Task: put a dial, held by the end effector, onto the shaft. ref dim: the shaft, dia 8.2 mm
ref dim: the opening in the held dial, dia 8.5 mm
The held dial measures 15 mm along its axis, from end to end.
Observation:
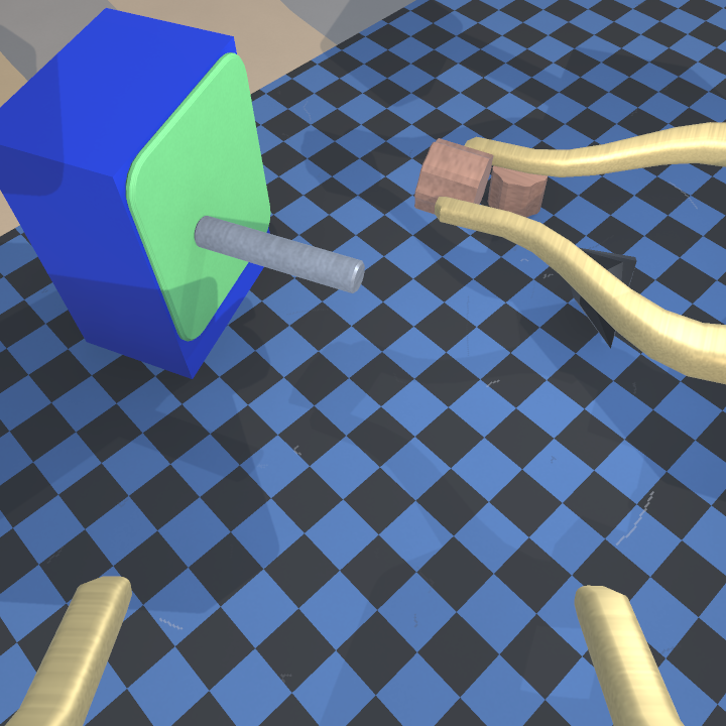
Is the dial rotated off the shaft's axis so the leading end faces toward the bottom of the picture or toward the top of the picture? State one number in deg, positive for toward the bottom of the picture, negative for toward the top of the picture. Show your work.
Leading end at [426, 173]
10 mm back along its center line: [462, 184]
If it were straight, that would be at [462, 182]
The difference has a component of 2.0 px toward the bottom of the picture
At about 4.01 px/mm, that's 2.0 / 4.01 = 0.5 mm
Its back end leans asin(0.5 / 10) = 3° that way, so its leading end points toward the top of the picture
So: -3
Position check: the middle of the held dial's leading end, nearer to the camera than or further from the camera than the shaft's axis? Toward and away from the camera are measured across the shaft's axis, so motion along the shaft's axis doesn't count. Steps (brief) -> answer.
Leading end at [426, 173], shaft at [359, 277]
Gap along the axis ≈ 3.9 mm
Pushed straight on, it lands at [412, 169]
Its miss has a component of 22.6 px further from the camera
Scale that way ≈ 1.03 px/mm
Offset = 22.6 / 1.03 = 21.9 mm
So: further
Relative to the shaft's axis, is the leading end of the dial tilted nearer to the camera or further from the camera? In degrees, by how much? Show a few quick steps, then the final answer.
If it were straight, the dial would be seen about 77° from end-on
It's seen about 80° from end-on
Its back end leans 80 - 77 = 3° further from the camera, so its leading end points nearer to the camera
So: nearer, 3 degrees
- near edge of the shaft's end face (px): [355, 277]
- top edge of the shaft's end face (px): [363, 263]
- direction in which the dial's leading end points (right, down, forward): [-0.92, -0.34, 0.17]
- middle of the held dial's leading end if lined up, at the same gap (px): [374, 282]
